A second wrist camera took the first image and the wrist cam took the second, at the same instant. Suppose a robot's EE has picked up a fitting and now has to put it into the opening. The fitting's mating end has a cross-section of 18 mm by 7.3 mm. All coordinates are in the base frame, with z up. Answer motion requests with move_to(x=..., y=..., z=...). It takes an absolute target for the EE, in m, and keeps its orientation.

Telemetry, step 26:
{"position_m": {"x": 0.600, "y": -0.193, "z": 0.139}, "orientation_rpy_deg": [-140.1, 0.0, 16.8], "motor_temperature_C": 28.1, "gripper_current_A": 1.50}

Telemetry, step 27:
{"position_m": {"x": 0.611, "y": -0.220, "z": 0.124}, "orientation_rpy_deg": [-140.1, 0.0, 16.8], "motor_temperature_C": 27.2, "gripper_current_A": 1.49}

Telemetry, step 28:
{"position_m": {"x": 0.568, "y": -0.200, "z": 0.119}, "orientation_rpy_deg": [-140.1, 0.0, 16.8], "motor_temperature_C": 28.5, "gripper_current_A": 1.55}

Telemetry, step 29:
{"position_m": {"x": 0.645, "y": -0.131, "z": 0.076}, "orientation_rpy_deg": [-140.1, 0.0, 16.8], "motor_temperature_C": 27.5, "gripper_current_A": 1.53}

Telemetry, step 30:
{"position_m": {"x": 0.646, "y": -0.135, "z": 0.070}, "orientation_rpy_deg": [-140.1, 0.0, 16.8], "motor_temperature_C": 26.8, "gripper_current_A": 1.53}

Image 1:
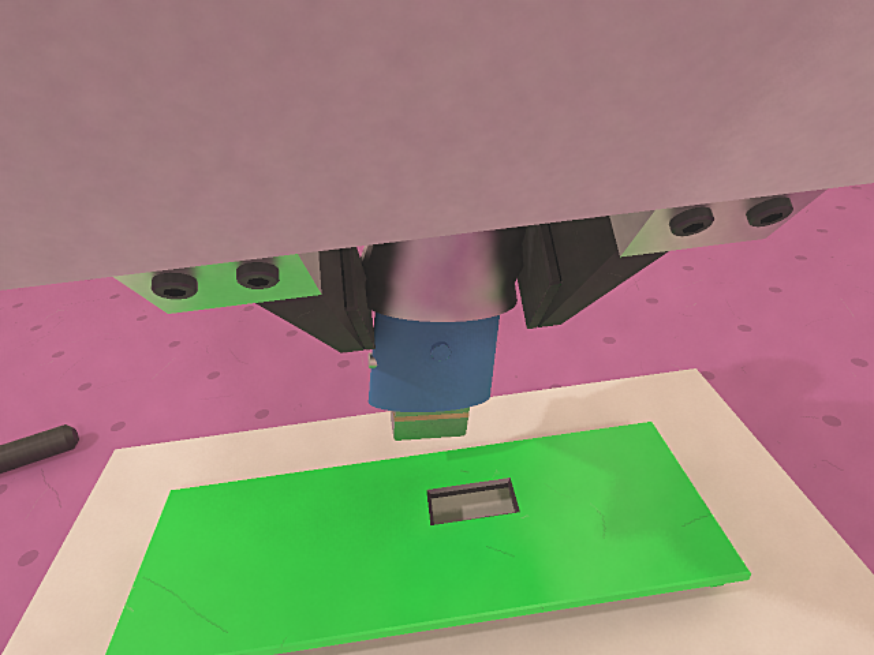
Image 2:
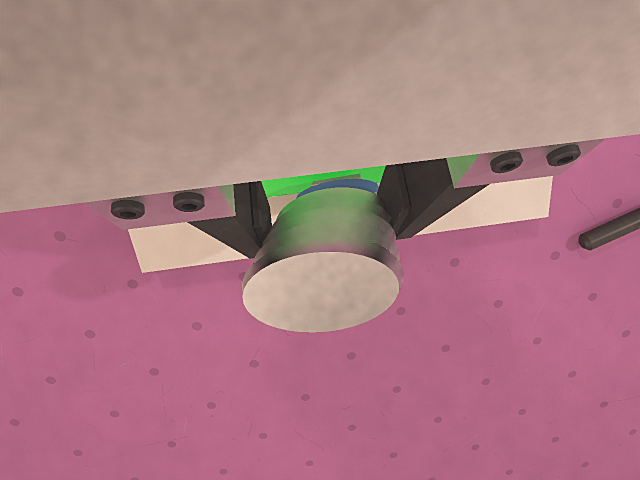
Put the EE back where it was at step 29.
move_to(x=0.645, y=-0.131, z=0.076)
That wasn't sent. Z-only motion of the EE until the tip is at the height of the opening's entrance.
move_to(x=0.646, y=-0.135, z=0.058)
